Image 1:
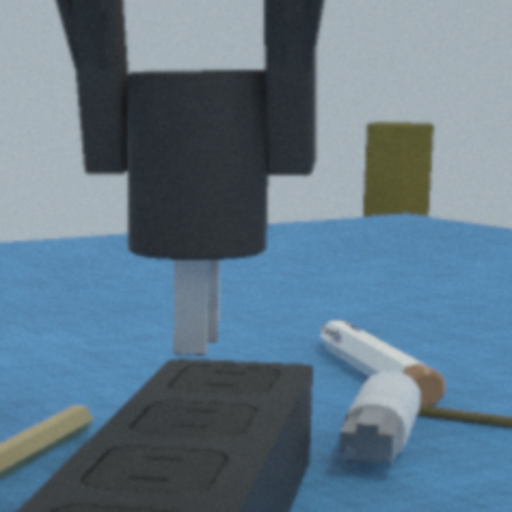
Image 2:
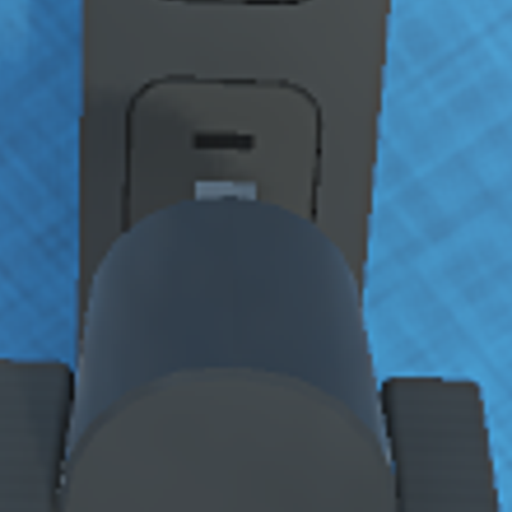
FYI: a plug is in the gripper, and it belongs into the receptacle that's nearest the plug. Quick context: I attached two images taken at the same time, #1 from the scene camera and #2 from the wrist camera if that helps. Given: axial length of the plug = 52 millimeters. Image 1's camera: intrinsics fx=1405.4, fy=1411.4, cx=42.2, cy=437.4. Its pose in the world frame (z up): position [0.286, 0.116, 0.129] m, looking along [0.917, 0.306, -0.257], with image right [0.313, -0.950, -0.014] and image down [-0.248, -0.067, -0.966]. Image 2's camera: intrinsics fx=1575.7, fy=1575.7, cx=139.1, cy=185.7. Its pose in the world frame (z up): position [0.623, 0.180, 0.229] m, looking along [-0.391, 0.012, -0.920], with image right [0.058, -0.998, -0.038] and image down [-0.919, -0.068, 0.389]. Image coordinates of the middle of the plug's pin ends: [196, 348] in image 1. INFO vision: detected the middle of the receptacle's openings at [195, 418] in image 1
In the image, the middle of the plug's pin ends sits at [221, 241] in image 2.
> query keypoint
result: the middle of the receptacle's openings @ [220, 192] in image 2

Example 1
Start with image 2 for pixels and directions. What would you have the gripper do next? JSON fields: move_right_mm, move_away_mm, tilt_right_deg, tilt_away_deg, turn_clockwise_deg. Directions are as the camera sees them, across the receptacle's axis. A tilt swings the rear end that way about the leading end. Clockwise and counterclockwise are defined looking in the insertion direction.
{"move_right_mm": 0.0, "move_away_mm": 0.2, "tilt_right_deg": 0, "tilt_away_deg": 0, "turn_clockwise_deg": 0}
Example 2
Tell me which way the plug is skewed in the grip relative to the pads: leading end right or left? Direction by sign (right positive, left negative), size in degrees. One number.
0.2
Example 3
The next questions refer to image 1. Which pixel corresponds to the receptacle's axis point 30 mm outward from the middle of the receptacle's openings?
[197, 266]
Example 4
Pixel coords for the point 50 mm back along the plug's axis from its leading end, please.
[199, 83]
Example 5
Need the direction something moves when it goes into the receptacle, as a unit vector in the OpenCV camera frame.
[0.01, 0.97, 0.26]
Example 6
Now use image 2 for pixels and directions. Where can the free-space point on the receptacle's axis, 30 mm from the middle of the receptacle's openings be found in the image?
[223, 312]
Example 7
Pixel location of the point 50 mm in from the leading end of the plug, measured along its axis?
[226, 509]
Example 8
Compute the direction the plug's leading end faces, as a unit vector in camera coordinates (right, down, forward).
[0.04, -0.39, 0.92]
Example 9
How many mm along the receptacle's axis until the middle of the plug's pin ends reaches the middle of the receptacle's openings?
14 mm
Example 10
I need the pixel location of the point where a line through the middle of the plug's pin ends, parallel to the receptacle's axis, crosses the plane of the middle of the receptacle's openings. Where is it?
[220, 191]
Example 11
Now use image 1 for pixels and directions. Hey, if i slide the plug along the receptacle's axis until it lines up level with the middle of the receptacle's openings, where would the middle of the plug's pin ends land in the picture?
[195, 417]
